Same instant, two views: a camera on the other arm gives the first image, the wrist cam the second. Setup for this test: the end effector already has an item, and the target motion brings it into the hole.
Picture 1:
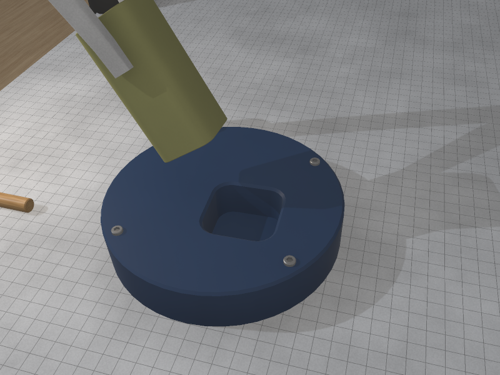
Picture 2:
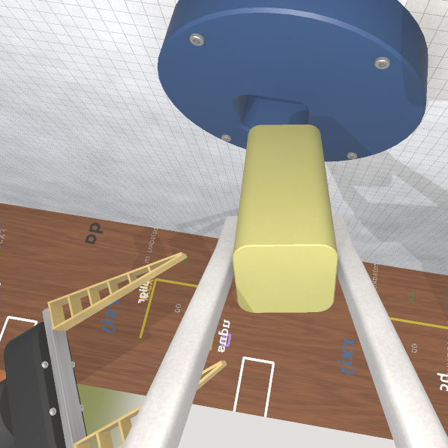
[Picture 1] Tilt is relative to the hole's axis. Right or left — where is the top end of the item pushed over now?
It is pushed over to the left.
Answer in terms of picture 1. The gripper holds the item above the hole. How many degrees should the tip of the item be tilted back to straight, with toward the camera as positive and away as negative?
-21°
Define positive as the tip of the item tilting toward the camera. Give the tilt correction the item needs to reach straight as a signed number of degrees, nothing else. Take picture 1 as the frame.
-21
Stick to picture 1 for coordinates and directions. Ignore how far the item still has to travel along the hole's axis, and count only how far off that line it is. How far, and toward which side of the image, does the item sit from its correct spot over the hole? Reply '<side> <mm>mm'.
left 22mm
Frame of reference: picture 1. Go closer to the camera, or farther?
Closer.
